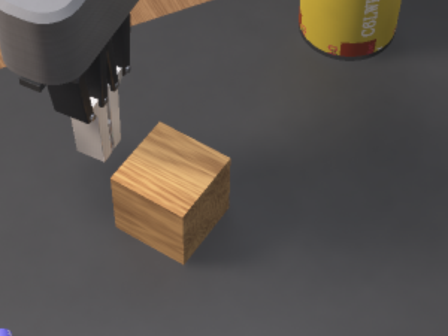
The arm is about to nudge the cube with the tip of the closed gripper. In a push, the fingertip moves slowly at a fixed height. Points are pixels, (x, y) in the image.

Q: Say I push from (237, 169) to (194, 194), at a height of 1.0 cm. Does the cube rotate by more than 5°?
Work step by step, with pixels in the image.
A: In the image, it goes mostly left.
The center of mass is at (171, 193). Projected to the push's height, it's at (172, 208).
The push's line passes through the center of mass.
Pushing left, through the center of mass, slides it with almost no turn.
Answer: No
